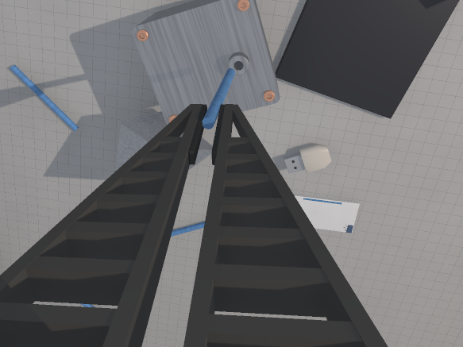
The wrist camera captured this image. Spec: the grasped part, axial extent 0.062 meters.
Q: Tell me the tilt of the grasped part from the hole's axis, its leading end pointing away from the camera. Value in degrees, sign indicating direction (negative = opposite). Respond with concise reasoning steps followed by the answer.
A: If it were straight, the grasped part would be seen about 18° from end-on
It's seen about 18° from end-on
Its rear end leans 18 - 18 = 0°
Answer: 0
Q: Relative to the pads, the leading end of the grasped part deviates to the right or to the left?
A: Right
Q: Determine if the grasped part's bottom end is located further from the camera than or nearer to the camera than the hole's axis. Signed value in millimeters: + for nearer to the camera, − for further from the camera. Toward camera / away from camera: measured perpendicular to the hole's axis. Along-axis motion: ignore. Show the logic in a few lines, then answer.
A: Leading end at (230, 72), hole at (238, 65)
Gap along the axis ≈ 13.0 mm
Pushed straight in, it lands at (232, 64)
Its miss has a component of 0.2 px nearer to the camera
Scale that way ≈ 1.86 px/mm
Offset = 0.2 / 1.86 = 0.1 mm
Answer: 0.1
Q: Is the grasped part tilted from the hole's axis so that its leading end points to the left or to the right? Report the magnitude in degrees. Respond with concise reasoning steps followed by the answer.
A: Leading end at (230, 72)
50 mm back along its center line: (213, 110)
If it were straight, that would be at (224, 114)
The difference has a component of 11.0 px to the left
At about 2.76 px/mm, that's 11.0 / 2.76 = 4.0 mm
Its rear end leans asin(4.0 / 50) = 5° that way, so its leading end points to the right
Answer: Right, 5°
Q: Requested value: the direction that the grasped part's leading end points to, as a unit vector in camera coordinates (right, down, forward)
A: [0.17, -0.31, 0.93]
